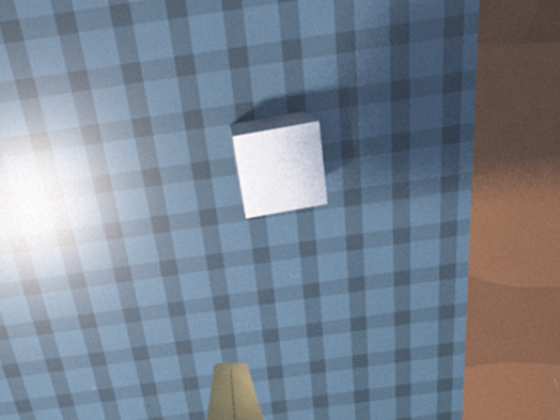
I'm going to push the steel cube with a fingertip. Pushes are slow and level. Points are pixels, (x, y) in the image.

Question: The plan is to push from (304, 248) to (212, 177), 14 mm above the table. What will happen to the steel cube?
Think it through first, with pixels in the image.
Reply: In the image, it goes mostly left.
The center of mass is at (275, 162).
The push's line passes below the center of mass.
Pushing left, below the center of mass, turns it clockwise.
Answer: It slides, and turns clockwise by about 35° (seen from above).
